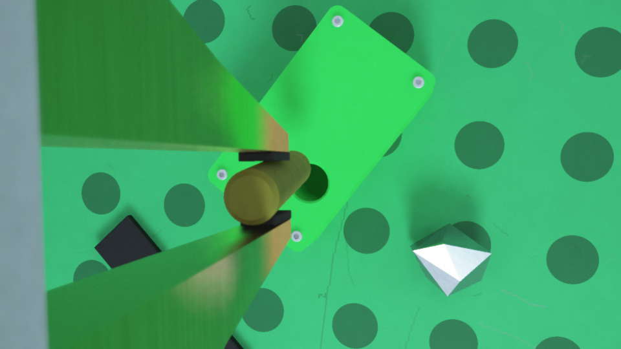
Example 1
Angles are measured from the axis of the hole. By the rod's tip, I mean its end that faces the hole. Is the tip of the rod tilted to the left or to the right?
The tip is tilted to the left.
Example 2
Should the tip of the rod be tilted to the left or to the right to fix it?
The tip should be tilted to the right.
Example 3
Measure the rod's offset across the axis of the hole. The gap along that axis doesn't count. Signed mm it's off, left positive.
3 mm
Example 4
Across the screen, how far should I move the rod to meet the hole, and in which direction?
3 mm to the right
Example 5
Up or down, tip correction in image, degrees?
Down 4°
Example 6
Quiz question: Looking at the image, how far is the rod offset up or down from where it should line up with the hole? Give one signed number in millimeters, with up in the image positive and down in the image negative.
+6 mm
